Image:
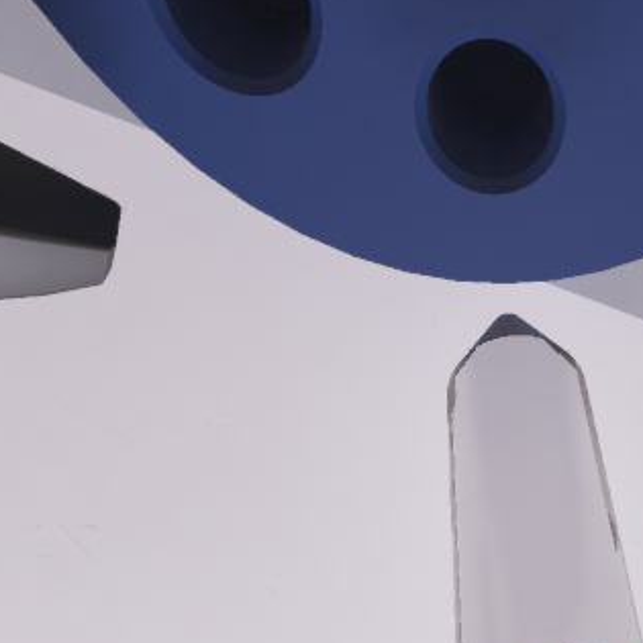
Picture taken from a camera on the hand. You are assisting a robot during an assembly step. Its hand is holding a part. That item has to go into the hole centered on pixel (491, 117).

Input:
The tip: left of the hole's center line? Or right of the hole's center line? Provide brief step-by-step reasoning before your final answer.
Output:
Tip at x=508, y=327, hole at x=491, y=117
Gap along the axis ≈ 32.0 mm
Pushed straight in, it lands at x=507, y=239
Its miss has a component of 15.8 px right
Scale that way ≈ 5.24 px/mm
Offset = 15.8 / 5.24 = 3.0 mm
Answer: right

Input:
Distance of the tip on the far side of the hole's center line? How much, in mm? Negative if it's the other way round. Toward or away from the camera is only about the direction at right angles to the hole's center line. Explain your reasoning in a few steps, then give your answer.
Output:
Tip at x=508, y=327, hole at x=491, y=117
Gap along the axis ≈ 32.0 mm
Pushed straight in, it lands at x=507, y=239
Its miss has a component of 121.3 px away from the camera
Scale that way ≈ 5.4 px/mm
Offset = 121.3 / 5.4 = 22.5 mm
Answer: 22.5
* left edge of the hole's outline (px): x=426, y=114
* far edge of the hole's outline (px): x=491, y=183
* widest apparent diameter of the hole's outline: 143 px
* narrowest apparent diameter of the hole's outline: 128 px
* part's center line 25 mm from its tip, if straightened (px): x=509, y=415
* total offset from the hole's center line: 22.7 mm
